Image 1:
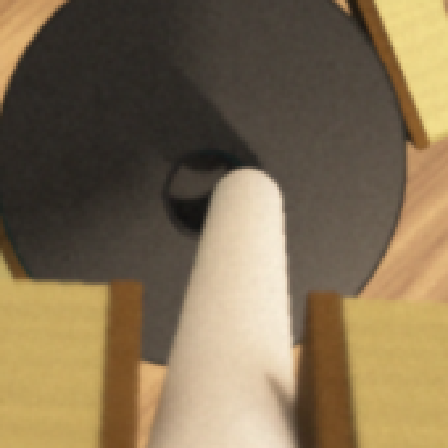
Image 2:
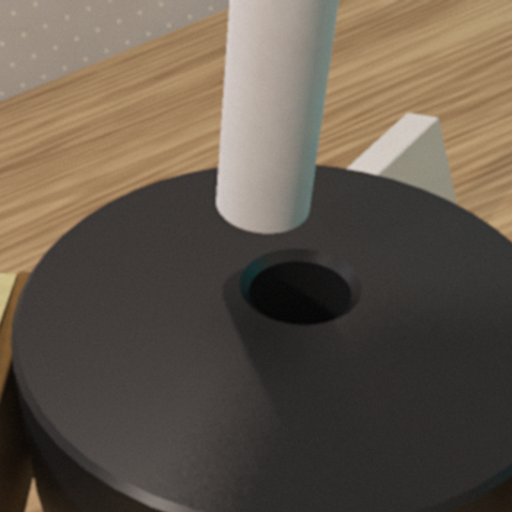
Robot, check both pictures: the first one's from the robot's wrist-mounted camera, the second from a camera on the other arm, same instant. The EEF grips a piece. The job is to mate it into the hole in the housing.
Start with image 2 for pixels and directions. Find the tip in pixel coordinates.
(263, 204)

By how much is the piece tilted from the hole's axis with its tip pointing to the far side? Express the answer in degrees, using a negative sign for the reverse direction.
1

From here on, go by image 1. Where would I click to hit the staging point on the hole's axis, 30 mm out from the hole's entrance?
(218, 227)

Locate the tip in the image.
(246, 204)

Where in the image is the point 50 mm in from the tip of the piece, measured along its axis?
(240, 267)

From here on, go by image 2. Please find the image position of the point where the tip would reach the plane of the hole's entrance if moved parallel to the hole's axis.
(260, 271)

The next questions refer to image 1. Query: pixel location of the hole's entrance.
(209, 195)

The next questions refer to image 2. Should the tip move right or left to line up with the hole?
Right

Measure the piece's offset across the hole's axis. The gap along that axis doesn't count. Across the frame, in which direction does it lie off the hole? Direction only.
left

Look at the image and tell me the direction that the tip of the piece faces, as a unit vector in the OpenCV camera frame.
[-0.10, 0.71, 0.70]

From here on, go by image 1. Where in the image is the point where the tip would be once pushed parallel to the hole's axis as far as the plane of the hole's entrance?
(243, 197)

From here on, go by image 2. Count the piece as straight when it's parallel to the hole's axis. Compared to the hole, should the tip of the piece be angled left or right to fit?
Right.

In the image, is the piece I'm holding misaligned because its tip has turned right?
No

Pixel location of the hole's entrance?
(300, 285)

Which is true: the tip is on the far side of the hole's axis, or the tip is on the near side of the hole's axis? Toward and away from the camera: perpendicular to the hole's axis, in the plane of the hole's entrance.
Far side

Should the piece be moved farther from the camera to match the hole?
No

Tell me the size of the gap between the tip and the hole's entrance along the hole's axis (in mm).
7.3 mm

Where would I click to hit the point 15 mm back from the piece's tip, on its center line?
(279, 44)

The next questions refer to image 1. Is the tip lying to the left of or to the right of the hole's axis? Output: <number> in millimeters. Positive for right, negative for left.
4.0

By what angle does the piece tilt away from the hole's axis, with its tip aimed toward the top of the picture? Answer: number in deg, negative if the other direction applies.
0

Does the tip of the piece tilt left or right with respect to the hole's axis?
Right

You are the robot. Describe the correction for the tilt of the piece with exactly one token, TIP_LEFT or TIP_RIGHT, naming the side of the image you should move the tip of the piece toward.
TIP_LEFT
